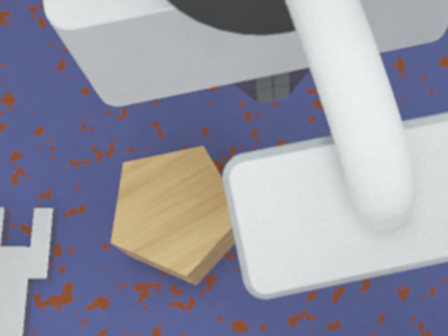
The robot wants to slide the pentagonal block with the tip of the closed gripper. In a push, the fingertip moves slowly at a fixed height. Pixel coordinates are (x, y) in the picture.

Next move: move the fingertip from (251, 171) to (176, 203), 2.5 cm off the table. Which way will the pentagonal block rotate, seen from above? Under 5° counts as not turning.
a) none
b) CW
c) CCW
c
